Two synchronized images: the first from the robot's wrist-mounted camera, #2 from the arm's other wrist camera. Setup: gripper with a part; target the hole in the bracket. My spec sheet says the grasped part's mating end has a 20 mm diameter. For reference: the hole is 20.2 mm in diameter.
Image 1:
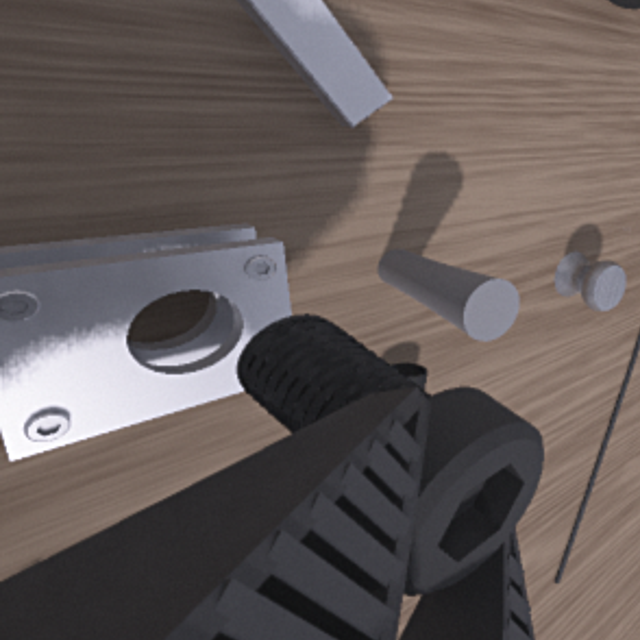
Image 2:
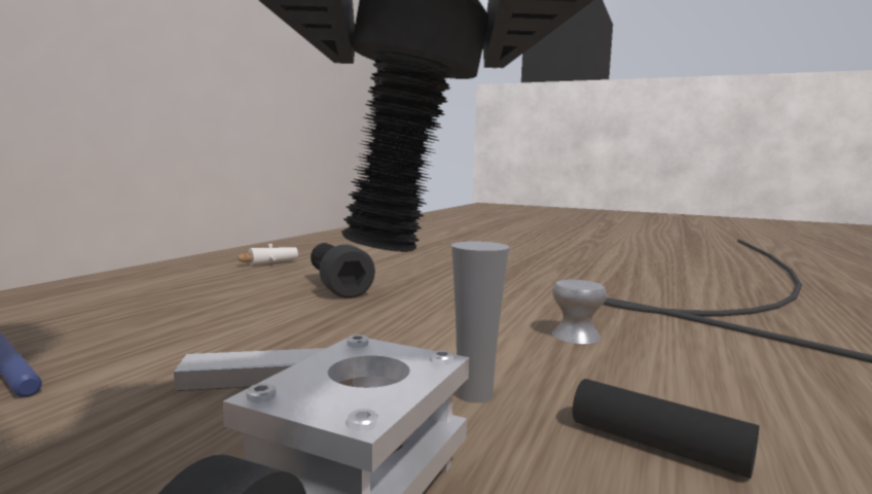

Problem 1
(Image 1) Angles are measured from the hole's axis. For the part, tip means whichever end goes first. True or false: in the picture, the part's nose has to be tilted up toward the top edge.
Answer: False
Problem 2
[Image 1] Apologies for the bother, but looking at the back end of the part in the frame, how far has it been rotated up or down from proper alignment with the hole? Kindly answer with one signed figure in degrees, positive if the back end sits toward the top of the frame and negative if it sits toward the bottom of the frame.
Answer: -10°
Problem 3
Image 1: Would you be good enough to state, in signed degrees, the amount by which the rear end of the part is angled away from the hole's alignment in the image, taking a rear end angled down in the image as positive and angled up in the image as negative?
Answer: +10°
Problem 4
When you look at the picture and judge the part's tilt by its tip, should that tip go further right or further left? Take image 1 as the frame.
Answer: The tip should go further right.
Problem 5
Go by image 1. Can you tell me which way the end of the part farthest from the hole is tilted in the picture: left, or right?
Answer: Right
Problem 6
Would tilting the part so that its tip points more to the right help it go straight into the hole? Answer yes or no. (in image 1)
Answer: yes
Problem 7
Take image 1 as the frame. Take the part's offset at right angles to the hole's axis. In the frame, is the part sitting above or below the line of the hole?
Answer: Above
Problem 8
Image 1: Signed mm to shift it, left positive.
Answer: 8.8 mm
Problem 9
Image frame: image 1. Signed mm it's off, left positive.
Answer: -8.8 mm
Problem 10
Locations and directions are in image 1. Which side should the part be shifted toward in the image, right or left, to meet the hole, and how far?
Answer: Left, 8.8 mm
